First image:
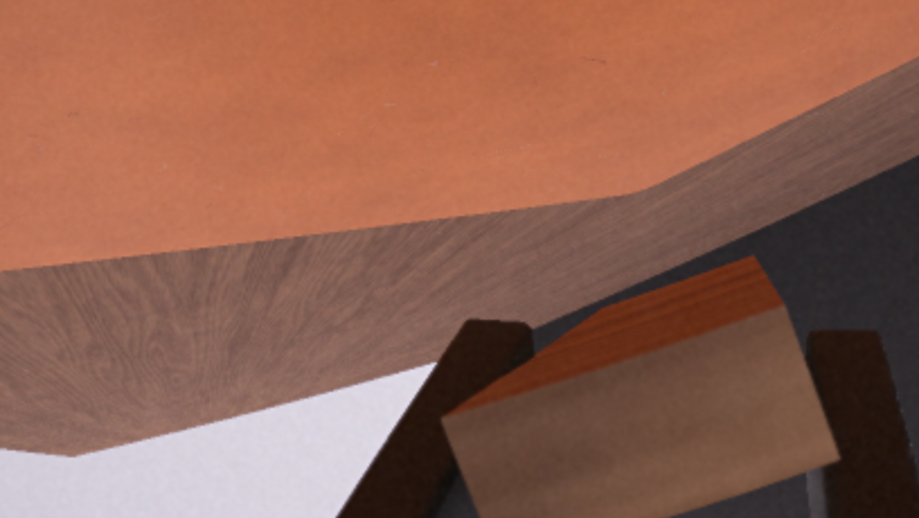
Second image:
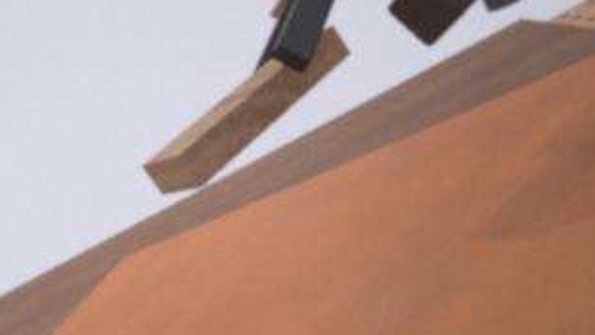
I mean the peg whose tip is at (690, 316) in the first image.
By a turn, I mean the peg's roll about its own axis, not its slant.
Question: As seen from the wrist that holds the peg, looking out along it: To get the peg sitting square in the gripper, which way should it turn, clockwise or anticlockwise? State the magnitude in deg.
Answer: 20° clockwise
